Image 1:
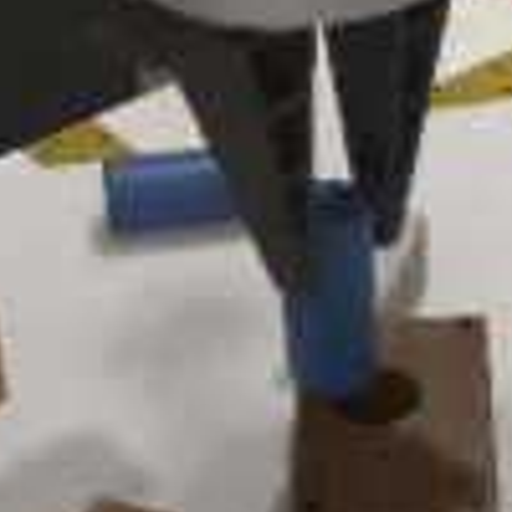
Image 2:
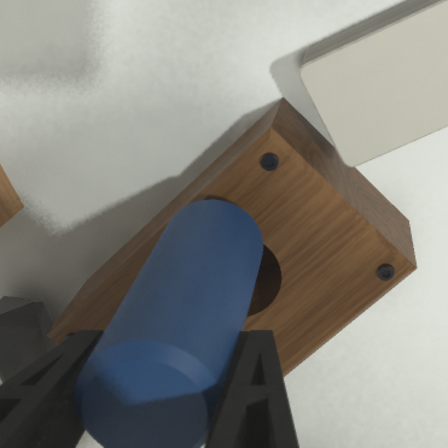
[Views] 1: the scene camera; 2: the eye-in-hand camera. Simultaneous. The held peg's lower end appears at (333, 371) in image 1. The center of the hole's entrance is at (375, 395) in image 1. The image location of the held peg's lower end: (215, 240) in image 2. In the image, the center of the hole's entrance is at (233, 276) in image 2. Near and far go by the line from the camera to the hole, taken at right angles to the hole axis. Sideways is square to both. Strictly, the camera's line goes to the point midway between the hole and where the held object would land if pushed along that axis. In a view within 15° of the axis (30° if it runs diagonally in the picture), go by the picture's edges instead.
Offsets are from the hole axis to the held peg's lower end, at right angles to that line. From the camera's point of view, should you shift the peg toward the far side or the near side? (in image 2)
The far side

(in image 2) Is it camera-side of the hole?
Yes.

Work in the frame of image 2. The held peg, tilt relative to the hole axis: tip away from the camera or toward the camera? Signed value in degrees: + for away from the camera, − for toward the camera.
0

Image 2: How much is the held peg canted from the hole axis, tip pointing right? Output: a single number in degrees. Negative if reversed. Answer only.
-1
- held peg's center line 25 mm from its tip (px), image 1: (329, 293)
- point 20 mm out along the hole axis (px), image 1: (372, 334)
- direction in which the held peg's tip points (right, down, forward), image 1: [-0.01, 0.81, 0.59]
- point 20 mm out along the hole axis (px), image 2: (216, 327)
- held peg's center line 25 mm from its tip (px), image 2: (189, 303)
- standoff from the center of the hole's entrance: 4 mm
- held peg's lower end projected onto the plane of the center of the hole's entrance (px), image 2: (218, 233)
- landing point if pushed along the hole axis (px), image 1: (334, 382)
